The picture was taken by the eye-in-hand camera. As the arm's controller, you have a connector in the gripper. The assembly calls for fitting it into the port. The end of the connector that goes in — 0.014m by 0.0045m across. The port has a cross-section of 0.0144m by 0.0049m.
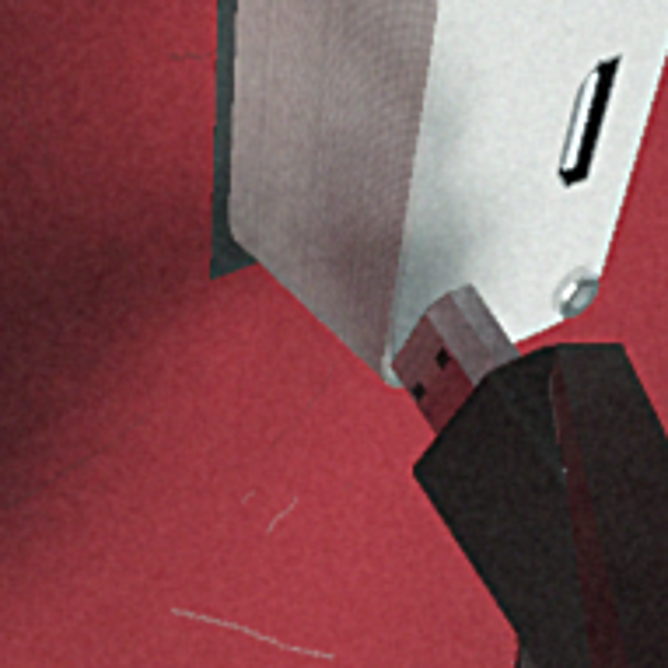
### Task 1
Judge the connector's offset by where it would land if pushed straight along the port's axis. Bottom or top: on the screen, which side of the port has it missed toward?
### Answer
bottom
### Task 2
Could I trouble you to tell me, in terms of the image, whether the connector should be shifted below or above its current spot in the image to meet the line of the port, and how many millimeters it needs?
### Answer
Above, 24.9 mm
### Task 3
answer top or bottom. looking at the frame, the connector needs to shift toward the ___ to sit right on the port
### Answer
top
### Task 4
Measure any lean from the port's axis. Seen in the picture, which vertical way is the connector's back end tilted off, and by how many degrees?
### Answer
Down, 15°
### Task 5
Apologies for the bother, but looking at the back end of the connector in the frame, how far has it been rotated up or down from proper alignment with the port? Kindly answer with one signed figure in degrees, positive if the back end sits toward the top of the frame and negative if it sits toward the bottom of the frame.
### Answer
-15°
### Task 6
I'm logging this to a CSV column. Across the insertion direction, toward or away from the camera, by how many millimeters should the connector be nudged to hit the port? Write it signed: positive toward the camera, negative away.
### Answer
-18.1
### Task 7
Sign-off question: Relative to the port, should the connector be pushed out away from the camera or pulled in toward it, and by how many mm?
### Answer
Out away from the camera, 18.1 mm
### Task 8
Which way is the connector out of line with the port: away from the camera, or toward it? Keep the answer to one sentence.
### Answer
It is out of line toward the camera.
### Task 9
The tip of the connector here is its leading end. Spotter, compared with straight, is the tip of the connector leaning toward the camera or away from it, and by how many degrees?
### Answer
Toward the camera, 14°
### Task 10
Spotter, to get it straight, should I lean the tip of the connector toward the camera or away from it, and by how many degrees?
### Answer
Away from the camera, 14°
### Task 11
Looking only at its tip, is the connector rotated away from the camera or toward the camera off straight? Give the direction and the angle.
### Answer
Toward the camera, 14°
